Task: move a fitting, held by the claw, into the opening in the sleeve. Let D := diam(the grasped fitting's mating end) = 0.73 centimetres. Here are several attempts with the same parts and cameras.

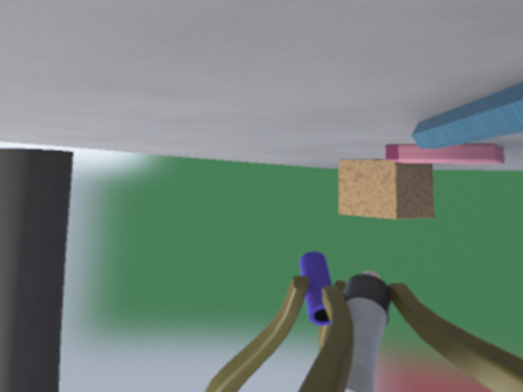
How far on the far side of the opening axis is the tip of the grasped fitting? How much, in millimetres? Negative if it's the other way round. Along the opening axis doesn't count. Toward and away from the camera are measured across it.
-16.7

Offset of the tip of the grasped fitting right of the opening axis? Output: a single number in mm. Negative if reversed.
20.5

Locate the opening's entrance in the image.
[323, 315]

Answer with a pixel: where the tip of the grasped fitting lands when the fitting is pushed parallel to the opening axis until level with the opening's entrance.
[369, 274]

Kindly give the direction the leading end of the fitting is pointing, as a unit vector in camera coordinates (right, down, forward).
[0.35, -0.43, 0.83]

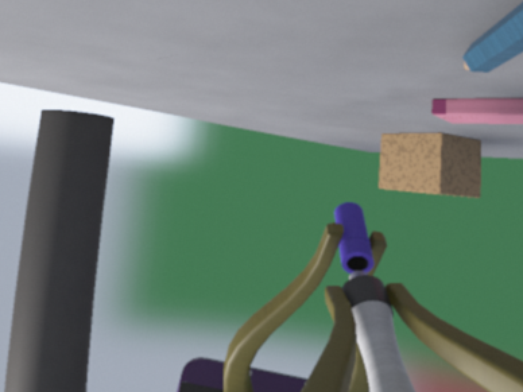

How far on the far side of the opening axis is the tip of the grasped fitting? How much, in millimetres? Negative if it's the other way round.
2.7

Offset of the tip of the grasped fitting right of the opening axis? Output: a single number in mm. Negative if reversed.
-0.5

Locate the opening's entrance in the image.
[357, 263]

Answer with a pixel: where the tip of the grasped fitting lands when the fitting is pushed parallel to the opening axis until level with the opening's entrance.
[357, 268]

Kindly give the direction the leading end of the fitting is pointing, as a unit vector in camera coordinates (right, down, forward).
[-0.01, -0.46, 0.89]

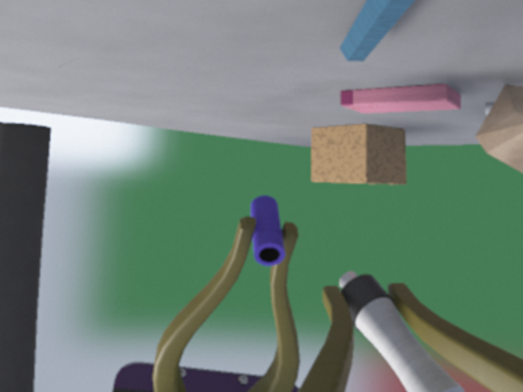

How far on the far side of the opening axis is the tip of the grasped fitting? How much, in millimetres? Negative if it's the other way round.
8.1

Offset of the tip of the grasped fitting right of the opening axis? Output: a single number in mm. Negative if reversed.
27.0

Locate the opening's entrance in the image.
[269, 254]

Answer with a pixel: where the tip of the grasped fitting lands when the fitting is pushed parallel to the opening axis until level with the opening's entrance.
[342, 258]

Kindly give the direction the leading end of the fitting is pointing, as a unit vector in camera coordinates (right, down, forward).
[-0.37, -0.42, 0.83]

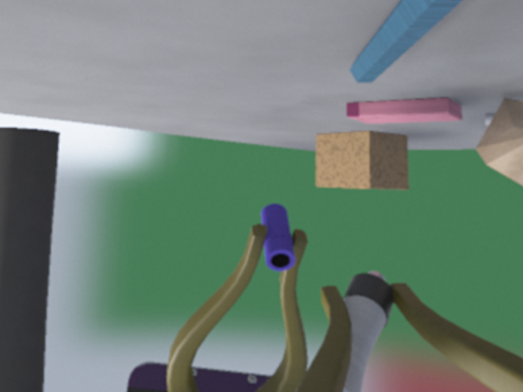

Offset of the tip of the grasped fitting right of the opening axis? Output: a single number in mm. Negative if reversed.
34.2

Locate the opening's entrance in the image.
[280, 260]

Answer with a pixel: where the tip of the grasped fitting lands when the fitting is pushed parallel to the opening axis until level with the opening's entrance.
[365, 244]

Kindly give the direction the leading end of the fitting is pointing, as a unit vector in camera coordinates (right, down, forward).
[0.47, -0.41, 0.78]

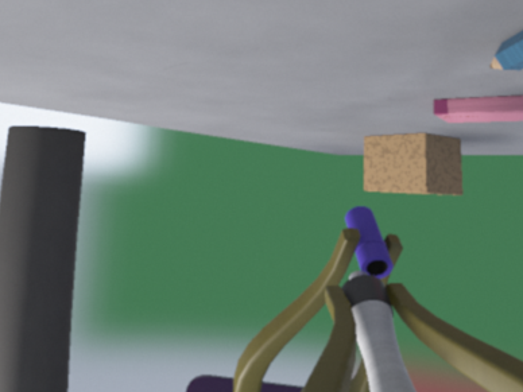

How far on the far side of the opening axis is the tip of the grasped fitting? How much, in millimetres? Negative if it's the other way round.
0.1

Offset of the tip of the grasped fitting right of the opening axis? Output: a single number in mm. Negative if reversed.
-7.5

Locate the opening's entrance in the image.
[376, 267]

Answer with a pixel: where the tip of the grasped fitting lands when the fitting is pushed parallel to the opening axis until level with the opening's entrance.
[357, 273]

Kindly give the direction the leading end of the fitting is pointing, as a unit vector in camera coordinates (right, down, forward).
[-0.01, -0.45, 0.89]

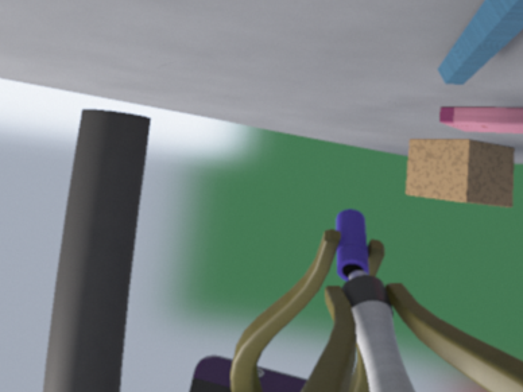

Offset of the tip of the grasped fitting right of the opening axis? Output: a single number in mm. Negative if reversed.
2.0

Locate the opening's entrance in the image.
[352, 271]

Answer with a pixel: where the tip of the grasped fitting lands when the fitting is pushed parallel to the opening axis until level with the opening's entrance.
[358, 271]

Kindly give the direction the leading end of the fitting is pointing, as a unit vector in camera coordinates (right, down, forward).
[-0.01, -0.46, 0.89]

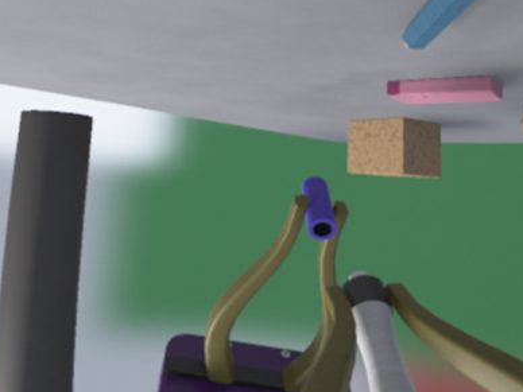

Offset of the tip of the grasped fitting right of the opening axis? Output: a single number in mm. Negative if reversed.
9.9

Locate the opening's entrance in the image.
[322, 229]

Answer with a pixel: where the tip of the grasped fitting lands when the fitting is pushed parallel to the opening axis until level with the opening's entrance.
[346, 228]

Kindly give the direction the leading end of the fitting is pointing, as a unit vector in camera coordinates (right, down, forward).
[-0.01, -0.46, 0.89]

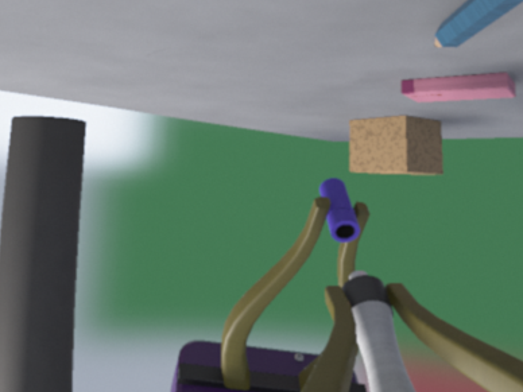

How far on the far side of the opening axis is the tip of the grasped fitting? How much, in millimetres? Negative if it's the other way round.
0.0

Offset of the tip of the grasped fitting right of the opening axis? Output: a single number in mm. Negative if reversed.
0.0

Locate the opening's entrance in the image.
[345, 231]

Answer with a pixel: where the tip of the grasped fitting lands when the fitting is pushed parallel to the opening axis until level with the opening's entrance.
[345, 231]

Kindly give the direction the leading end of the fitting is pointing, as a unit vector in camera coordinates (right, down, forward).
[-0.01, -0.46, 0.89]
